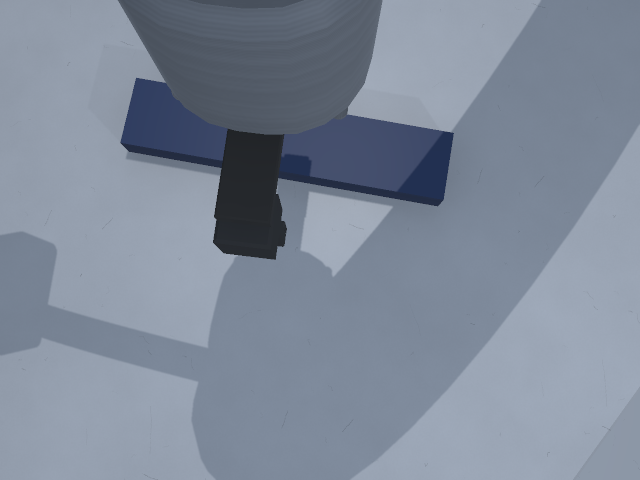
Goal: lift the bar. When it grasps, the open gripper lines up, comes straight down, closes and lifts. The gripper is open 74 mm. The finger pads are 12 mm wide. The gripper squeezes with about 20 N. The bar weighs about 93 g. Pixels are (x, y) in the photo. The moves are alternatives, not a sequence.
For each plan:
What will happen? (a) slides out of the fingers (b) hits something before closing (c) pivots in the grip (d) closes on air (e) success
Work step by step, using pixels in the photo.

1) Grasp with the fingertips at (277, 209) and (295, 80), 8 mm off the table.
Way in: clear.
The fingers overlap it by 8 mm from their tips.
Width at the pads: 37 mm
Once gripped, the pads press on it head-on.
Weight: about 93 g
Center of mass: (288, 142), 1 mm horizontally from the middle of where it's gripped
The pads can hold that.
Answer: e

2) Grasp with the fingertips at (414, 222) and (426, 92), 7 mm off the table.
Way in: clear.
The fingers overlap it by 9 mm from their tips.
Width at the pads: 37 mm
Once gripped, the pads press on it head-on.
Weight: about 93 g
Center of mass: (288, 142), 73 mm horizontally from the middle of where it's gripped
The pads can hold that.
Answer: e

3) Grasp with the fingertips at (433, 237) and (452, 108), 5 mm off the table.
Way in: clear.
The fingers overlap it by 11 mm from their tips.
Width at the pads: 36 mm
Once gripped, the pads press on it head-on.
Weight: about 93 g
Center of mass: (288, 142), 85 mm horizontally from the middle of where it's gripped
The pads can hold that.
Answer: e
